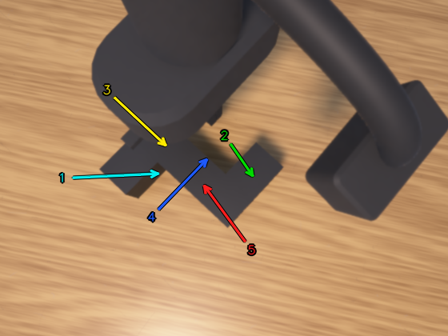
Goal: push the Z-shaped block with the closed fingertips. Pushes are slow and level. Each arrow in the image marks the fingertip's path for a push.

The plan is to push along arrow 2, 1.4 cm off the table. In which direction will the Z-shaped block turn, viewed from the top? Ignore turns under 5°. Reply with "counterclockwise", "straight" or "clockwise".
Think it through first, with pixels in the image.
The push goes from (231, 144) to (252, 175).
In the image, it goes mostly down.
The center of mass is at (194, 171).
The push's line passes right of the center of mass.
Pushing down, right of the center of mass, turns it clockwise.
Answer: clockwise
